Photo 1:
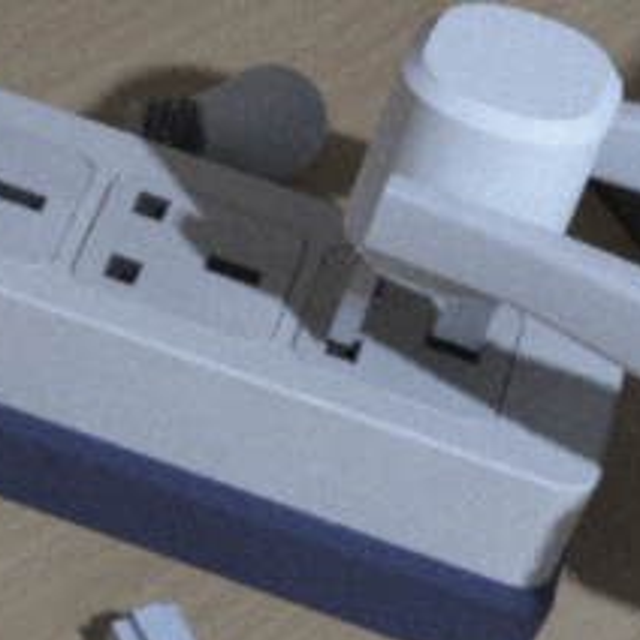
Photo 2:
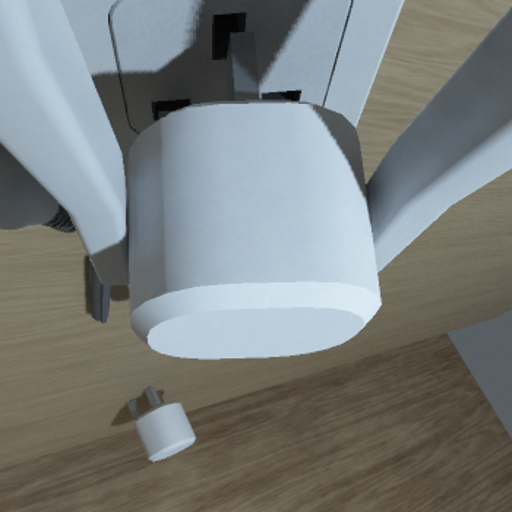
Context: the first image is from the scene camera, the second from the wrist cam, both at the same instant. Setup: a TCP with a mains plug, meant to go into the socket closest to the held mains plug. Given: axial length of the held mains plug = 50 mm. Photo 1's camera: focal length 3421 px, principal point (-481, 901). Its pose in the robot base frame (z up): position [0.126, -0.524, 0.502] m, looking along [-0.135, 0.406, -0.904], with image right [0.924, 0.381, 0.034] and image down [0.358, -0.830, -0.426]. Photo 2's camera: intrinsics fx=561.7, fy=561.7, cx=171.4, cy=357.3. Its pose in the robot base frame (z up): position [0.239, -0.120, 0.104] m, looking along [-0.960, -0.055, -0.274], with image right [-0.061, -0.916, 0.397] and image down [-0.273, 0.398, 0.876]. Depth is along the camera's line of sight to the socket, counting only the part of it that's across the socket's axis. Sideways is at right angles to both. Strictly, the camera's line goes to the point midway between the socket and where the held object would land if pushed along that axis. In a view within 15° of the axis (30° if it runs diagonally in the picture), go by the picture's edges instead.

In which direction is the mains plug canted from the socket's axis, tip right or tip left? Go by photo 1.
Right
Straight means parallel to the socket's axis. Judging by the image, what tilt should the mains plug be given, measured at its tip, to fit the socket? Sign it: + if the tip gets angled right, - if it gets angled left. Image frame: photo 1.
-2°
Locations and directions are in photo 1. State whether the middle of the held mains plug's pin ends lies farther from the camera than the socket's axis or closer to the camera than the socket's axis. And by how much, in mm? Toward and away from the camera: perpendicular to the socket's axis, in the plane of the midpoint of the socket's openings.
1.1 mm closer
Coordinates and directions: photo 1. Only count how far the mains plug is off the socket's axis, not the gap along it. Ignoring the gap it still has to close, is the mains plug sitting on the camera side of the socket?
Yes
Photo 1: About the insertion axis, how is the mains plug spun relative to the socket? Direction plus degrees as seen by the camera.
CW 4°
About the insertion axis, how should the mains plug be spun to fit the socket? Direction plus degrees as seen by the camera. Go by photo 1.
CCW 4°
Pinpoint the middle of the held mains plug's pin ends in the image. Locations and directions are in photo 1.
(413, 323)
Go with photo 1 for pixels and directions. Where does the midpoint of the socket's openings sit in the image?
(409, 332)
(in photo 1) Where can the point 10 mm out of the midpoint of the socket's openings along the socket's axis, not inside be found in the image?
(431, 283)
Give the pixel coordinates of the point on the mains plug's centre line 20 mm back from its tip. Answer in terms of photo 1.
(454, 222)
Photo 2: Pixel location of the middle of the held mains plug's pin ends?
(233, 80)
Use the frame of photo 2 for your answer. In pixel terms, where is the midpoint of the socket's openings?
(227, 70)
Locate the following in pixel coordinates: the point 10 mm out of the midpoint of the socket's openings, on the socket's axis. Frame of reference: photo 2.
(230, 115)
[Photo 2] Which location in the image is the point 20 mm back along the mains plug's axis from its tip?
(240, 175)
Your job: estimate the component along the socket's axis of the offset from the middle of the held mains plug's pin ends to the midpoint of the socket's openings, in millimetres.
2.4
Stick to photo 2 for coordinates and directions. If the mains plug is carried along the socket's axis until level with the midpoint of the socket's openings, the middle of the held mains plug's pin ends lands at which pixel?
(232, 69)
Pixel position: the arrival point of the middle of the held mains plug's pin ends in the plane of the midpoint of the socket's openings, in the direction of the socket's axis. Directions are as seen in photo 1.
(408, 335)
